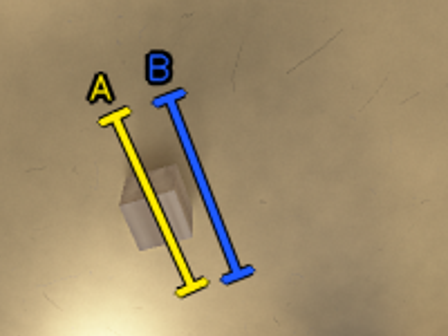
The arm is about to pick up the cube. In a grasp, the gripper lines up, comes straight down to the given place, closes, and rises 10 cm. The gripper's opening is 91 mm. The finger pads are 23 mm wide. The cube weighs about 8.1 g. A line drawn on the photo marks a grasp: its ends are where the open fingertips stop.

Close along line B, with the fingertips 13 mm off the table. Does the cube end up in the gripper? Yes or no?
No
